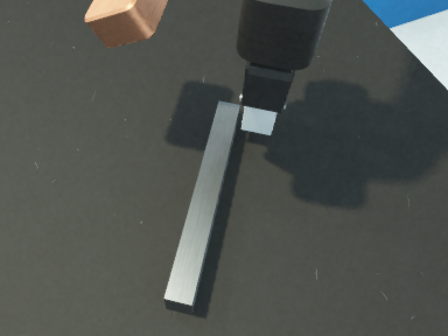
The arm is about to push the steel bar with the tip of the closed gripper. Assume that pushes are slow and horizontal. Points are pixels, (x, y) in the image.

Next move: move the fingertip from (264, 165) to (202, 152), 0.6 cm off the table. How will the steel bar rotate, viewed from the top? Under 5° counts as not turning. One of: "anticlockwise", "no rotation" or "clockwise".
anticlockwise
